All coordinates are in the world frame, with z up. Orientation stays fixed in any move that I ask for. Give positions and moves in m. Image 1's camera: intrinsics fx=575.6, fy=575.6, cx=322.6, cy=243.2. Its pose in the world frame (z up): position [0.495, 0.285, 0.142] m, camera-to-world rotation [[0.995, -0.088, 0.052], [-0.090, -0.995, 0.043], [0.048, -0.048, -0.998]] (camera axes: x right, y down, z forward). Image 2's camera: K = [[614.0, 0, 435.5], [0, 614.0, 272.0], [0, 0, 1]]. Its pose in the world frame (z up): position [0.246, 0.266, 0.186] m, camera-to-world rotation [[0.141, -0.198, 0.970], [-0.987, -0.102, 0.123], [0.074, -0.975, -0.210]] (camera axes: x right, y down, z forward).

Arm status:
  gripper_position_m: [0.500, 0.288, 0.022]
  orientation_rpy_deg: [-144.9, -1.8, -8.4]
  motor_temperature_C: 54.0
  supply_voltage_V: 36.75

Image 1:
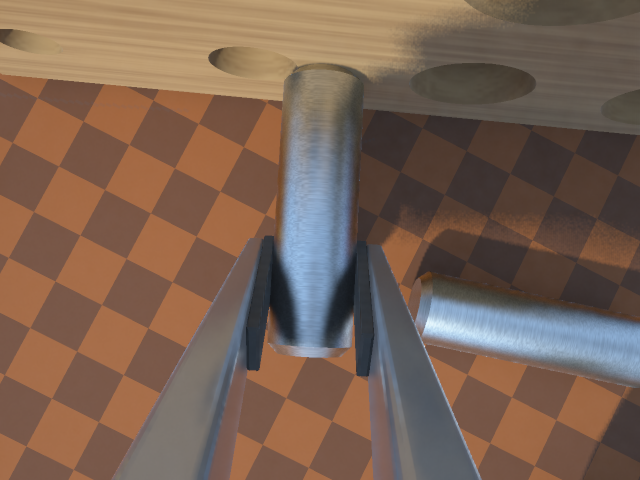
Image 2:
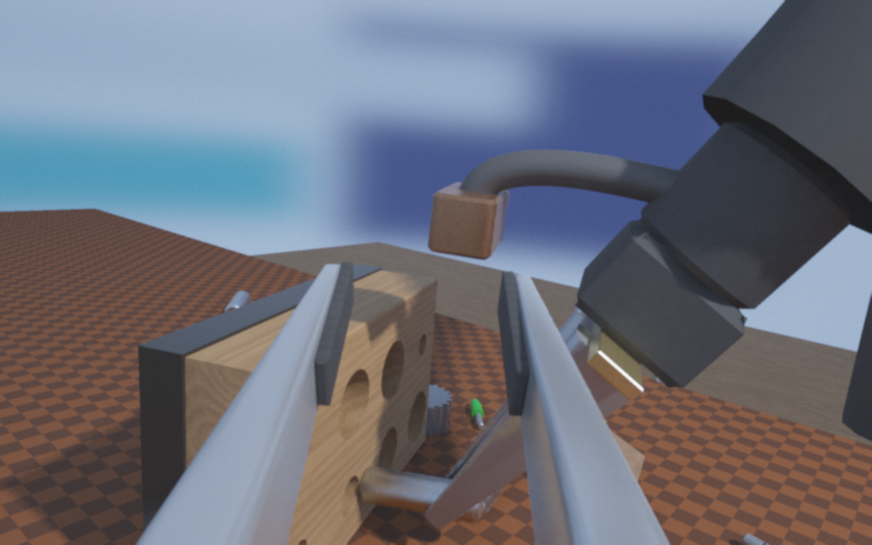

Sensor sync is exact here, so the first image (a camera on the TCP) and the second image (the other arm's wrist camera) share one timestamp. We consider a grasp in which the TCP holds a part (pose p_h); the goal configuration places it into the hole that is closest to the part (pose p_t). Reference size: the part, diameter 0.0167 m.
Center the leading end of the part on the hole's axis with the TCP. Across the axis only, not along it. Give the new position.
[0.486, 0.291, 0.024]
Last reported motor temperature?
54.0 C
